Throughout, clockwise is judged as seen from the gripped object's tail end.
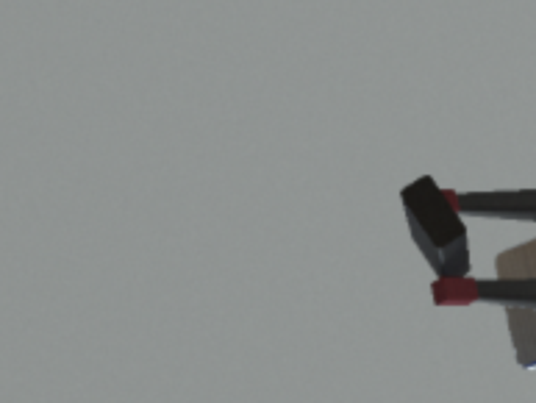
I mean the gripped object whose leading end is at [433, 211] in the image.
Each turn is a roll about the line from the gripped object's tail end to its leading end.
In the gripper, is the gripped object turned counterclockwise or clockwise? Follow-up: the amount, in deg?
clockwise, 22 degrees
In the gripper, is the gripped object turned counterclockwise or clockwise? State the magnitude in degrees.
clockwise, 22 degrees
